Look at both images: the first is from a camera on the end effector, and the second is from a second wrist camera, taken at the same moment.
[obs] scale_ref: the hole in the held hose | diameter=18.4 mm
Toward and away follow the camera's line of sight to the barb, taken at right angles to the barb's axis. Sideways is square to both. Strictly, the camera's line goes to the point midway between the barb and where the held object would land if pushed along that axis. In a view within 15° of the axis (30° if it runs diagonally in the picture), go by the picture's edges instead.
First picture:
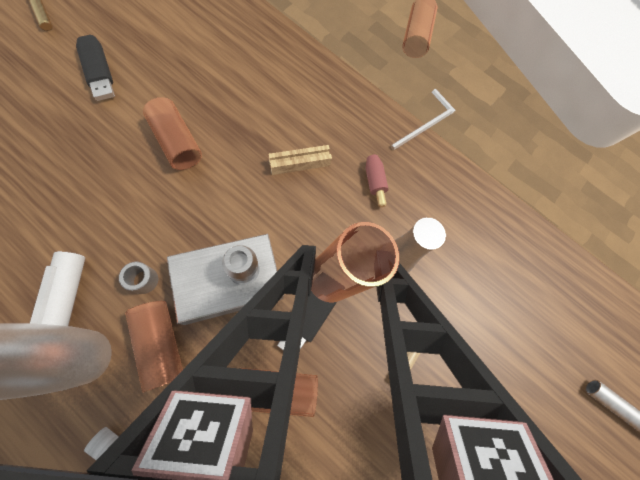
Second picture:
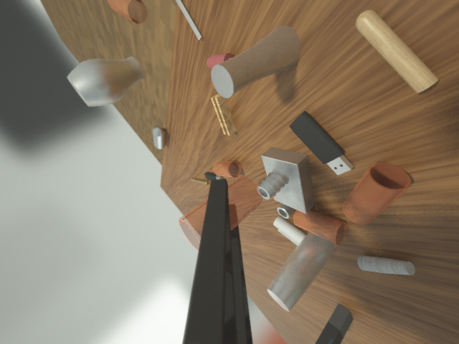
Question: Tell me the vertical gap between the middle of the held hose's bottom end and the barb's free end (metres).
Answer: 0.0284
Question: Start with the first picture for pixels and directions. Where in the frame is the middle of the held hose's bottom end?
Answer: (330, 278)
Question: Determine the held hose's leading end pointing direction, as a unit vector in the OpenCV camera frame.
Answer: [-0.25, 0.28, 0.92]
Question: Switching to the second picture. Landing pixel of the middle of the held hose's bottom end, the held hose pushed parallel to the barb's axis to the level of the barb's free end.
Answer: (278, 164)
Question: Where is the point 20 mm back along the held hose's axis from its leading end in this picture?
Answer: (224, 210)
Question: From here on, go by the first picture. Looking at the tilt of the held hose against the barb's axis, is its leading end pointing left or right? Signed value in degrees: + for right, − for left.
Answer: -8.7
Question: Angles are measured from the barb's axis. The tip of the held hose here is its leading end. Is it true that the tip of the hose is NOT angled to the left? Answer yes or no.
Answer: no
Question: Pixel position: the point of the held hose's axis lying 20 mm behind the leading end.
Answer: (345, 268)
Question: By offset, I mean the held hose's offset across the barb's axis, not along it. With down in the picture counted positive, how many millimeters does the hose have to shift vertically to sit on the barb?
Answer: -14.3 mm
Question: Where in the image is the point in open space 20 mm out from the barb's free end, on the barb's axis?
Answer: (233, 248)
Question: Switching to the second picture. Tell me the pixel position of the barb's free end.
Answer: (263, 193)
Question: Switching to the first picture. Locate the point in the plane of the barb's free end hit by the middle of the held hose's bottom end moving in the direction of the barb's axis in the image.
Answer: (323, 288)
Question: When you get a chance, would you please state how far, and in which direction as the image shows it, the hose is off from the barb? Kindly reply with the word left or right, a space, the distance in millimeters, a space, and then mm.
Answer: right 42.8 mm
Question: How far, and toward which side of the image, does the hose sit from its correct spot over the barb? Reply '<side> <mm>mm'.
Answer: right 42.8mm
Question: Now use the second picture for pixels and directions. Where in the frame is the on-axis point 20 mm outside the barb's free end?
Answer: (247, 208)
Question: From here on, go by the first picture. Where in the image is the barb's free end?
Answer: (238, 259)
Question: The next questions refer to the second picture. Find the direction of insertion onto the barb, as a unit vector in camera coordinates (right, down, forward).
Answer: [0.71, -0.58, 0.40]
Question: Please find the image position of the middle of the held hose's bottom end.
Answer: (249, 191)
